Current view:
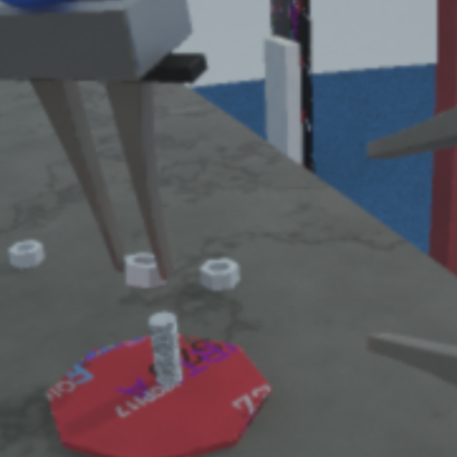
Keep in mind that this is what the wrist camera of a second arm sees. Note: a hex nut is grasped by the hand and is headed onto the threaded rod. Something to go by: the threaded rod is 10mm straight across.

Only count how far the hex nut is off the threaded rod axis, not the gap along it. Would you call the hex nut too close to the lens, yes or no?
No
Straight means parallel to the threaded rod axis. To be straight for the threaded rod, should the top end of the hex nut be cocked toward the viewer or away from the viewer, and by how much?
Toward the viewer, 6°
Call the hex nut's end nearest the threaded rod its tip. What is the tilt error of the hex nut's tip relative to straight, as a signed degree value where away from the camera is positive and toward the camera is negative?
-6°
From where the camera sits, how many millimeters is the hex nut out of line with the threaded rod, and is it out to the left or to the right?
4.7 mm, to the left
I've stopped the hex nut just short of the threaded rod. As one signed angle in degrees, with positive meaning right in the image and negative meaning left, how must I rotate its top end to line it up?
-9°
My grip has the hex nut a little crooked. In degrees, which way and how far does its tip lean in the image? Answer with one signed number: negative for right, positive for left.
9°
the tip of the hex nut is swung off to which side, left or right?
left
